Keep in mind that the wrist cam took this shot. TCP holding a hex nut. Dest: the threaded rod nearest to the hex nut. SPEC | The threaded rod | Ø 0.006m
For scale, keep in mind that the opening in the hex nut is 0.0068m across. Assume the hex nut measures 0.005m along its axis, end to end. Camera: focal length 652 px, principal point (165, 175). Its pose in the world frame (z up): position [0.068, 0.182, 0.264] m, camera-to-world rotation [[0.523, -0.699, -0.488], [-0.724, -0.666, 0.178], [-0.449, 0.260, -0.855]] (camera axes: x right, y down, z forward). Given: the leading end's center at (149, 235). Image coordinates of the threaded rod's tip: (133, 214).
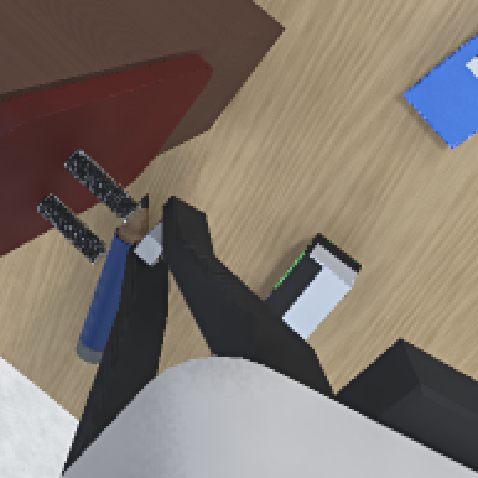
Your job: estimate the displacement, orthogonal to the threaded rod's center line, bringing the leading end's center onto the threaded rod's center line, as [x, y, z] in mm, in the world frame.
[-0.5, 0.0, -2.2]
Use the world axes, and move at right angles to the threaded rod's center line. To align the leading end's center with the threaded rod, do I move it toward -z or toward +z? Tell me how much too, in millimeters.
2 mm -z
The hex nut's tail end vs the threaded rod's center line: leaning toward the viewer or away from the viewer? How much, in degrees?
0°
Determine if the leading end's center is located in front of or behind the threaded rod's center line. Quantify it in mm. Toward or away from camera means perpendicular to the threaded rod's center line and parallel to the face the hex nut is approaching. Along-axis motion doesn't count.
Unclear from this view: probably between 7 mm in front and 7 mm behind. A closer look or another angle would help.
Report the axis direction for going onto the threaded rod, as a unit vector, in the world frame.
[0.00, 1.00, 0.00]
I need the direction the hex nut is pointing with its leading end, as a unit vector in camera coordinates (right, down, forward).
[-0.72, -0.67, 0.18]
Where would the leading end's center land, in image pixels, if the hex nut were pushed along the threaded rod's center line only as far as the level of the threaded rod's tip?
(129, 216)
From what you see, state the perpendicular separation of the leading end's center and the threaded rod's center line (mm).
2
